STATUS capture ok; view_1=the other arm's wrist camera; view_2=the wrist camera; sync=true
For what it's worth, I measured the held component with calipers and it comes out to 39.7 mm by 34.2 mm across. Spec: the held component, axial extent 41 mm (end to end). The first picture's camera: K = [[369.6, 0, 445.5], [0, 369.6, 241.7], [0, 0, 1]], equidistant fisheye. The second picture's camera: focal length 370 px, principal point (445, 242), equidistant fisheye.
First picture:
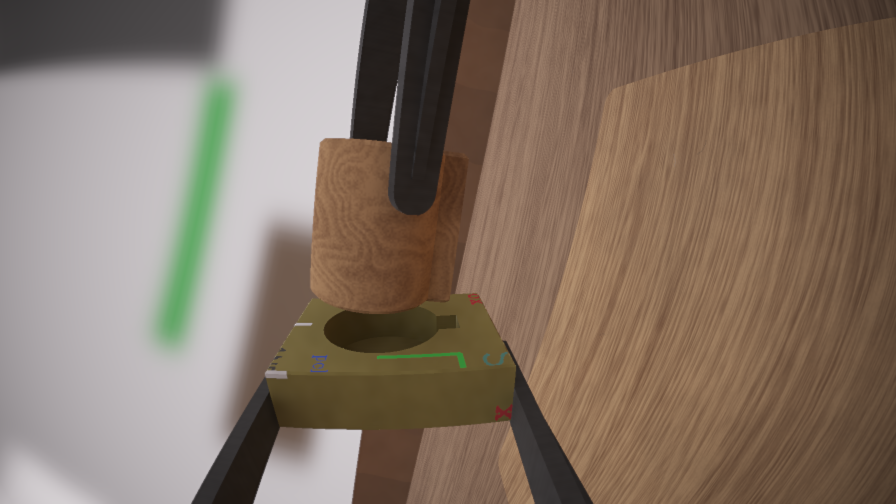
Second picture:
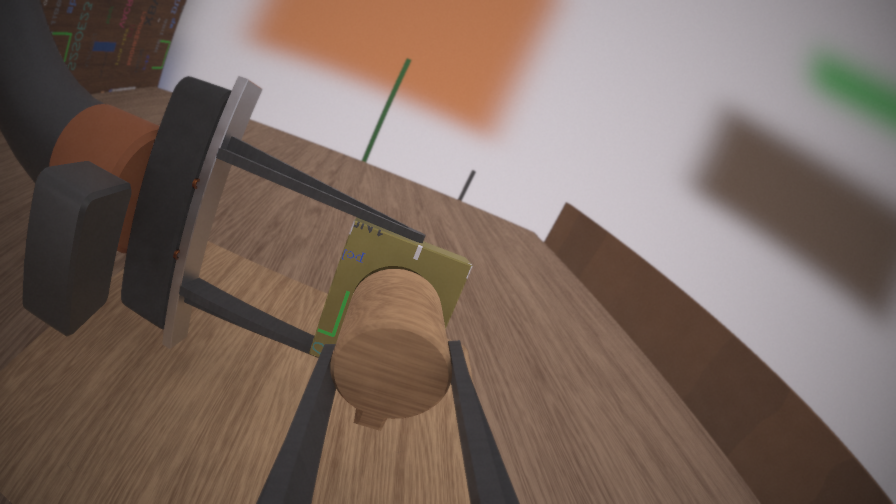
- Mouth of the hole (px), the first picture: (381, 324)
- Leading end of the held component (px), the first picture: (369, 291)
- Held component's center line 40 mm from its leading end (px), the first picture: (383, 149)
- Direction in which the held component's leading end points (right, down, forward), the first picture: [-0.13, 0.97, 0.20]
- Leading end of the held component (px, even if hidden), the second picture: (395, 310)
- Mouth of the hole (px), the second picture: (393, 307)
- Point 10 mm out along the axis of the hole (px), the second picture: (393, 316)
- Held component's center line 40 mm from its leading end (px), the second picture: (390, 374)
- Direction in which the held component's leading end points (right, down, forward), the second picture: [-0.09, -0.28, 0.96]
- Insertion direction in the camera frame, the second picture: [-0.14, -0.15, 0.98]
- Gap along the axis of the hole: 11 mm
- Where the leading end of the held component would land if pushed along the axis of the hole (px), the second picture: (395, 301)
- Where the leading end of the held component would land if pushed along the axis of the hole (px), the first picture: (372, 324)
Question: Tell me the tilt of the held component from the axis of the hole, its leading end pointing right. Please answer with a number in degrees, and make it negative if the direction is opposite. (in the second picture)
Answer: 3
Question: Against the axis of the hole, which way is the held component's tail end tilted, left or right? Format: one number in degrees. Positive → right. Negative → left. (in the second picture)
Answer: -3
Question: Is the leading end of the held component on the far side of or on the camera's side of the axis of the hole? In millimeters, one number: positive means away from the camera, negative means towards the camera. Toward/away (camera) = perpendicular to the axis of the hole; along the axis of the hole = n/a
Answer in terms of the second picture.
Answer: -3
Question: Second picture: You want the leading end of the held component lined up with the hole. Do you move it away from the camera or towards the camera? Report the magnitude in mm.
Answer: Away, 3 mm
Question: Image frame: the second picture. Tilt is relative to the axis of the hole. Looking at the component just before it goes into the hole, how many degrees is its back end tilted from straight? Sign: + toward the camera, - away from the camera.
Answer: -8°
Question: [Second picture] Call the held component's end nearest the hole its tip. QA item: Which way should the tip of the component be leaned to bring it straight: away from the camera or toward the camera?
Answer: The tip should be leaned 8° away from the camera.
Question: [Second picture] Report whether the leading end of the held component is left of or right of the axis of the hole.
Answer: Right
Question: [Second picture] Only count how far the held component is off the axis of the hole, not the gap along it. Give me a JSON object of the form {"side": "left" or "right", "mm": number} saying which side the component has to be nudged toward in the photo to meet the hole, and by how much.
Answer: {"side": "left", "mm": 1}
